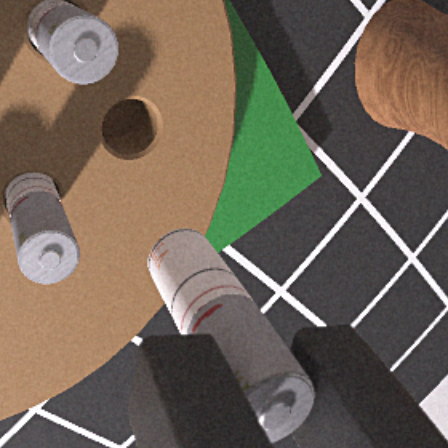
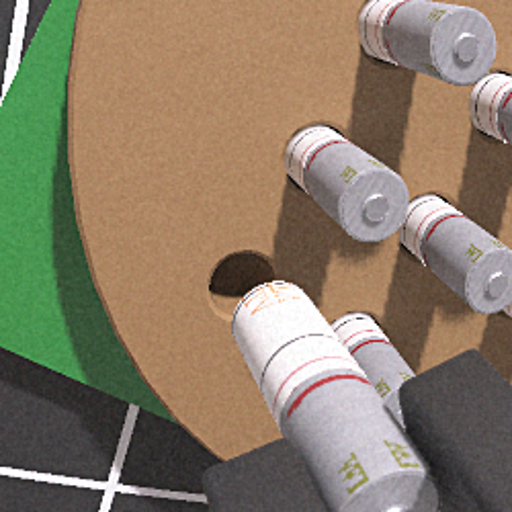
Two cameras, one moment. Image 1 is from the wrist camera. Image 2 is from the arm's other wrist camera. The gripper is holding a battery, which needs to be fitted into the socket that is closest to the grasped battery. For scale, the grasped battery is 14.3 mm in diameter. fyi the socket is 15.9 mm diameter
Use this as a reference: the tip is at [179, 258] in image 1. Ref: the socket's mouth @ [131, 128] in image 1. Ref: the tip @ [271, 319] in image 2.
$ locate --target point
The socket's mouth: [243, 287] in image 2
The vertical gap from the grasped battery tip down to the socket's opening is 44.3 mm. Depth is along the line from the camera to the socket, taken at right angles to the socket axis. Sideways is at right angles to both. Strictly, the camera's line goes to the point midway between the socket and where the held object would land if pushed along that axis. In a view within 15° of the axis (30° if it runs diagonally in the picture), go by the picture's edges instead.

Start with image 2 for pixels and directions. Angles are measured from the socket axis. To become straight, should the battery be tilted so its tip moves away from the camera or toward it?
It should be tilted so its tip moves away from the camera.
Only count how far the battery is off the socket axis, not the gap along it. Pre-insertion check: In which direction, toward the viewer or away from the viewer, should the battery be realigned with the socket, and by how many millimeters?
Away from the viewer, 15 mm
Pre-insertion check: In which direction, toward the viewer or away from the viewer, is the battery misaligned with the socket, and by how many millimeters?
Toward the viewer, 15 mm
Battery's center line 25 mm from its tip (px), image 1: [219, 321]
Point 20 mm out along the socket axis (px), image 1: [153, 152]
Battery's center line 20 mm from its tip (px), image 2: [310, 382]
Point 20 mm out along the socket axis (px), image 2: [264, 326]
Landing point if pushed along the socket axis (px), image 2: [221, 230]
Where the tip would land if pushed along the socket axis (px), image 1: [127, 180]
